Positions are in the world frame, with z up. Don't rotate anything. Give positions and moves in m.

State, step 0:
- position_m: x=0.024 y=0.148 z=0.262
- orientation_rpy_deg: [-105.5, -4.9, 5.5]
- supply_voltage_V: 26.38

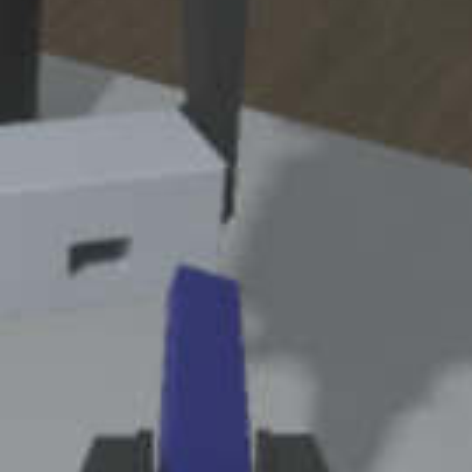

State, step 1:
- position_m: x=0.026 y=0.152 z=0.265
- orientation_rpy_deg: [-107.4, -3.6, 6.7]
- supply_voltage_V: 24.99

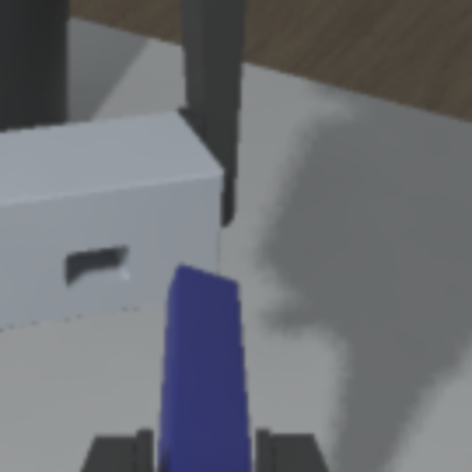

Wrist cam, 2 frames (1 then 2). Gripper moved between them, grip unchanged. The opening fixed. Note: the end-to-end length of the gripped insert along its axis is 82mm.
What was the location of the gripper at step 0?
x=0.024 y=0.148 z=0.262
